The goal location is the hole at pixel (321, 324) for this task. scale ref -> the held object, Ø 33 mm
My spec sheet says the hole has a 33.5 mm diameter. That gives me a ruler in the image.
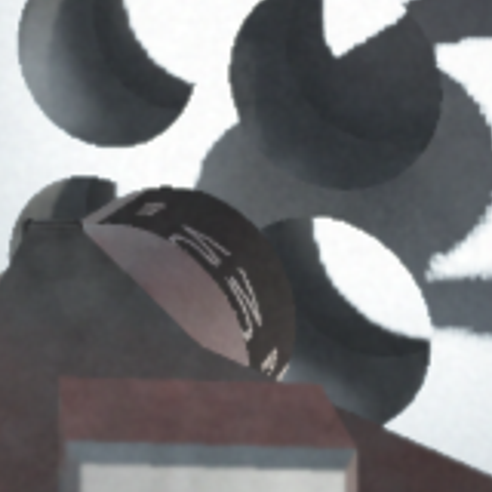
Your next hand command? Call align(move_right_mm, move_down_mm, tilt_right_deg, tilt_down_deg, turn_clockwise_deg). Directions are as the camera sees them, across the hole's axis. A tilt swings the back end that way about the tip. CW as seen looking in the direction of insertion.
align(11.8, 11.4, -1, 1, 0)
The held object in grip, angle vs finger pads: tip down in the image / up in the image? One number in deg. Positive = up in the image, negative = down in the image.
-1
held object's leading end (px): [180, 302]
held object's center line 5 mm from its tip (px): [168, 312]
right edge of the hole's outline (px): [431, 344]
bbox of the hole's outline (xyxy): [218, 217, 431, 432]
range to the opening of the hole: 24.7 cm
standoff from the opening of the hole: 32.3 mm
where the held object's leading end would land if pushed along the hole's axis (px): [247, 240]
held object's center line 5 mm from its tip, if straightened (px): [168, 313]
